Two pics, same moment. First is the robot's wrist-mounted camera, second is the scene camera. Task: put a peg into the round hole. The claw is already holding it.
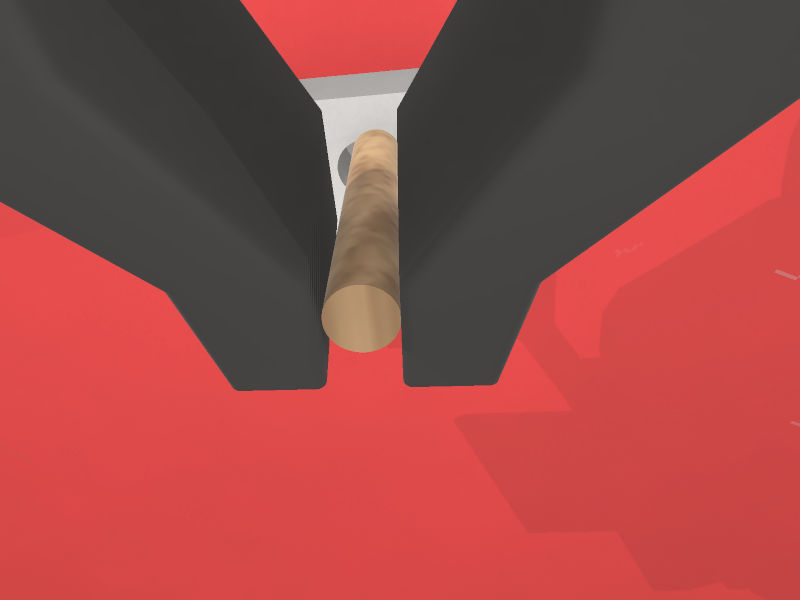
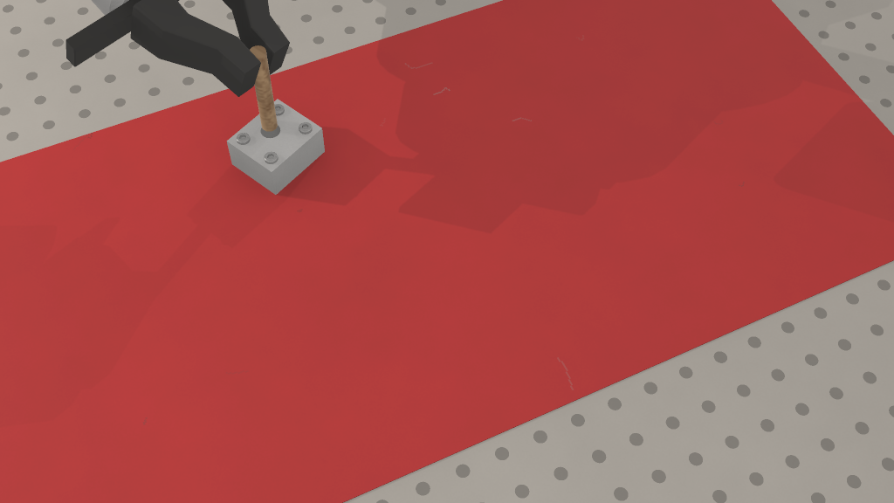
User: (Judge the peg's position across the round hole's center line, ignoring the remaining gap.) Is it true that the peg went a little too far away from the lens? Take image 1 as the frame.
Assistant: No
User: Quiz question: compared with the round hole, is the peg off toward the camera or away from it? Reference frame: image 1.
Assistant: Toward it
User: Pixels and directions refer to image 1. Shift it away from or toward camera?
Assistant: Away
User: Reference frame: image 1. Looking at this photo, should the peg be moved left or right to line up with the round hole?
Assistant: It should be moved left.
